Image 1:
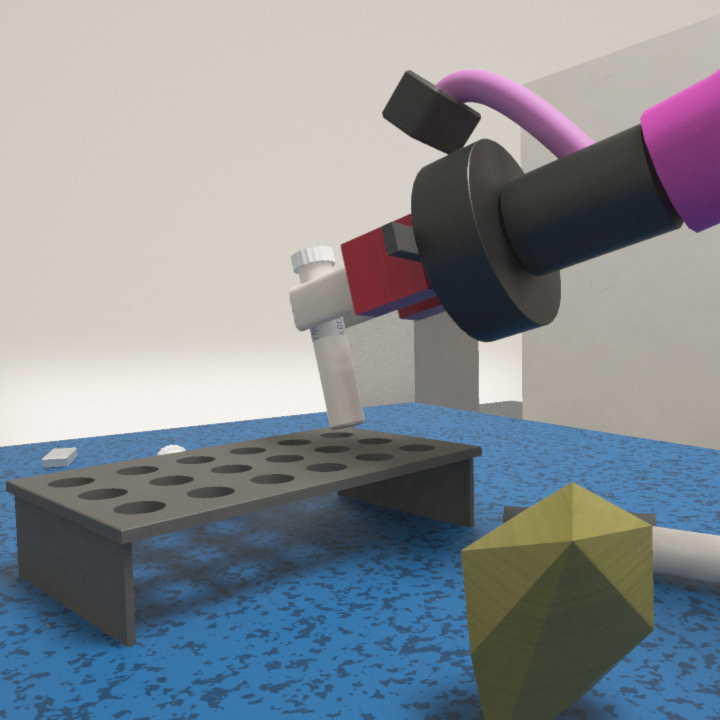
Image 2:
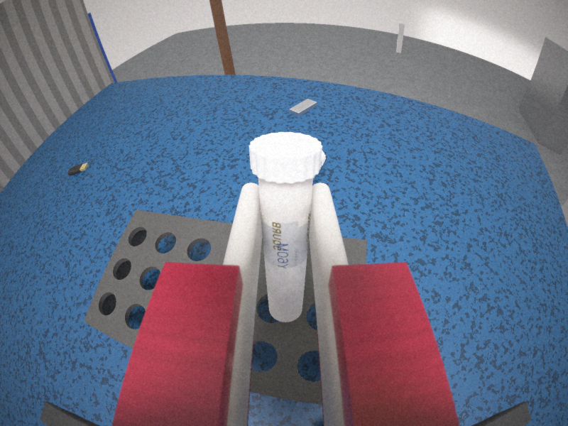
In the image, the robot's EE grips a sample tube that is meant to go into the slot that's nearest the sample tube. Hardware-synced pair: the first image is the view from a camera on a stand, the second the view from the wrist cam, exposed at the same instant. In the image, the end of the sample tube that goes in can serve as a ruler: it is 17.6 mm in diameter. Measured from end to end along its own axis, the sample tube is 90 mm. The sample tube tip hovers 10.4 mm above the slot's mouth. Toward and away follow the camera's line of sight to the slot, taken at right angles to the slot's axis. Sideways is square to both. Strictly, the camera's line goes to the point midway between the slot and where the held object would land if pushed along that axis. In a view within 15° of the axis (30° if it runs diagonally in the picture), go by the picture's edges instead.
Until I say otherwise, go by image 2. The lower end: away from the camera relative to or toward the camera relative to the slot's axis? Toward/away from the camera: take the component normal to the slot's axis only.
toward
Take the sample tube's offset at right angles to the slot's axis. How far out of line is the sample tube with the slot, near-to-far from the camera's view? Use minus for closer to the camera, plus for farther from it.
-6.3 mm
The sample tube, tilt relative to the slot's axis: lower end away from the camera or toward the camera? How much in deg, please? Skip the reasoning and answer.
13.9° toward
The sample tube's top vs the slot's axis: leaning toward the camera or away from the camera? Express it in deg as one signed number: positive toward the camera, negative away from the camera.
-13.9
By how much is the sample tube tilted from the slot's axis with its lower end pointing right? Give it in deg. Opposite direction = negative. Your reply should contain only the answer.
-9.5
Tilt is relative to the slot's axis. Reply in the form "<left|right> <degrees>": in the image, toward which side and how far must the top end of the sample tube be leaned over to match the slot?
left 9.5
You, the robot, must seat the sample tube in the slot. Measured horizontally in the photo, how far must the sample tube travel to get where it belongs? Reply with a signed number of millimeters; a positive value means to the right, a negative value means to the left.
-7.0 mm
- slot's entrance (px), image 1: [332, 449]
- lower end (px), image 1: [348, 426]
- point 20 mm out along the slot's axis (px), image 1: [331, 408]
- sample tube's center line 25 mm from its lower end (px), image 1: [337, 377]
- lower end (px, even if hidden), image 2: [285, 308]
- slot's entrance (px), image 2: [271, 307]
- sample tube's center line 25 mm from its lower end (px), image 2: [285, 280]
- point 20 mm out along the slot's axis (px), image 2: [267, 297]
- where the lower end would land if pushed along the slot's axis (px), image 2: [286, 313]
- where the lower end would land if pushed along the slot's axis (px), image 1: [348, 447]
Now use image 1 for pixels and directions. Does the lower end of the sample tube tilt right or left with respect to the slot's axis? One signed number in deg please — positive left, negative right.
-10.5
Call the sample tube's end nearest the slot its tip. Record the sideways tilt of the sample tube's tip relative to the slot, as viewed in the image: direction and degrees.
Right, 10.5°
